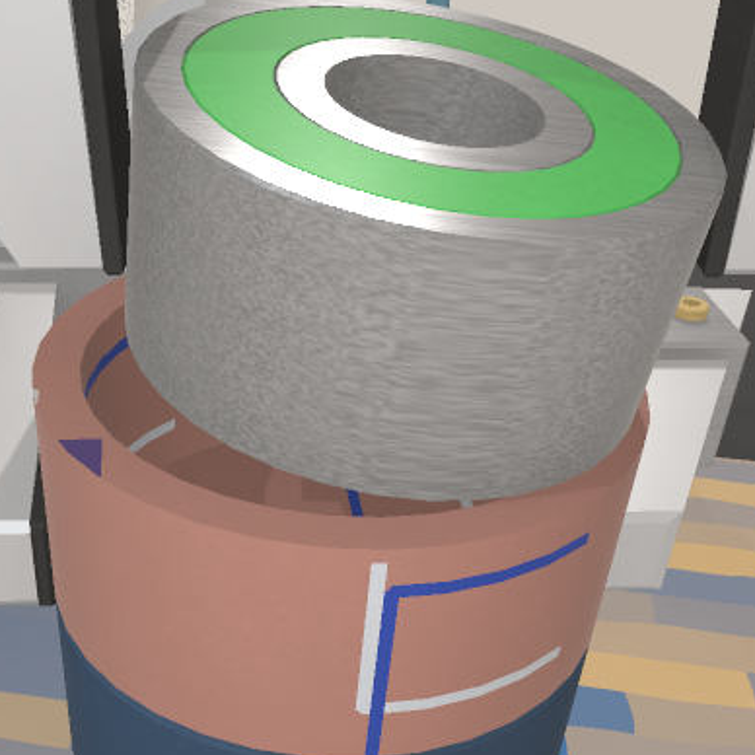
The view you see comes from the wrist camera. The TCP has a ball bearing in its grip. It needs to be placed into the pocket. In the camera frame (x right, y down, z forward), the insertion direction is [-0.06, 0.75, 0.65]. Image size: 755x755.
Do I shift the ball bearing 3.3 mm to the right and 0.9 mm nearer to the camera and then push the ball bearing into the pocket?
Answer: No. That move goes the wrong way. Tilt the ball bearing's tail end 5.4 deg to the left and 3.6 deg further from the camera, pivoting on its leading end. Move the ball bearing 3.3 mm to the left and 0.9 mm nearer to the camera. Then push it straight in.
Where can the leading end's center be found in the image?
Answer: (384,338)
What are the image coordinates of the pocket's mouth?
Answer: (343,367)
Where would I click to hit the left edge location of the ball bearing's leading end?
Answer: (129,294)
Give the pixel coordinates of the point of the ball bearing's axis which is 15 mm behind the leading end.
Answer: (421,165)
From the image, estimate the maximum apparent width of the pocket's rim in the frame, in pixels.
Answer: 521
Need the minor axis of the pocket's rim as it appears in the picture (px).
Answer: 254
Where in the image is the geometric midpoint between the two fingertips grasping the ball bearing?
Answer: (409,255)
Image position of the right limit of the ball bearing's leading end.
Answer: (633,381)
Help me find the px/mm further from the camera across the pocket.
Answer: 5.6
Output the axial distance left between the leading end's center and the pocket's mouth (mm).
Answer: 2.6
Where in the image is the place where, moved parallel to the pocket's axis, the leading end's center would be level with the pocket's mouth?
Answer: (381,366)
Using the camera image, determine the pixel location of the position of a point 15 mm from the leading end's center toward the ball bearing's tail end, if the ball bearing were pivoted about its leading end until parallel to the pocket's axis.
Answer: (402,158)
